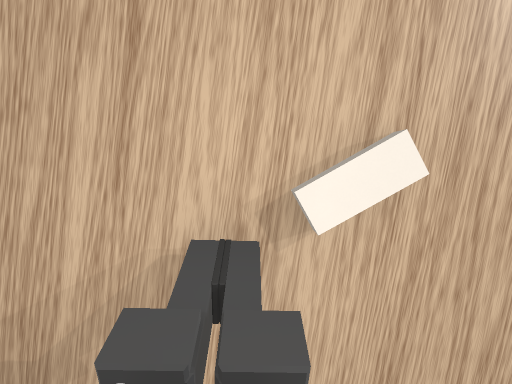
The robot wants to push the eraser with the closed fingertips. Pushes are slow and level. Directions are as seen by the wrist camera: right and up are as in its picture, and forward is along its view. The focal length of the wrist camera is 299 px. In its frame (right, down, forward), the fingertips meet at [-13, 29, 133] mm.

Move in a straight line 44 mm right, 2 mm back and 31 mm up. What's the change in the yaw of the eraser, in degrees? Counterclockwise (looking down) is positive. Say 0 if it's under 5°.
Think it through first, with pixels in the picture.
The push goes from [225, 256] to [324, 186].
In the picture, it goes mostly right.
The center of mass is at [357, 182].
The push's line passes above the center of mass.
Pushing right, above the center of mass, turns it clockwise.
Answer: -13
